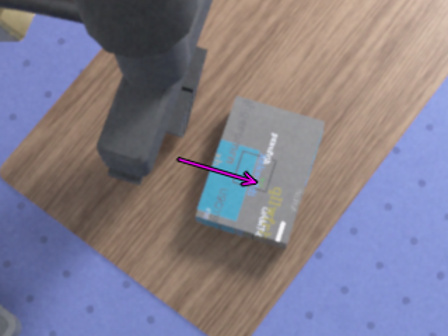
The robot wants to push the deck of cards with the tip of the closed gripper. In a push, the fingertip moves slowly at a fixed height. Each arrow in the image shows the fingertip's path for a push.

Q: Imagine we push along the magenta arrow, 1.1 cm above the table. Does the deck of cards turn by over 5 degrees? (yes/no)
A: yes
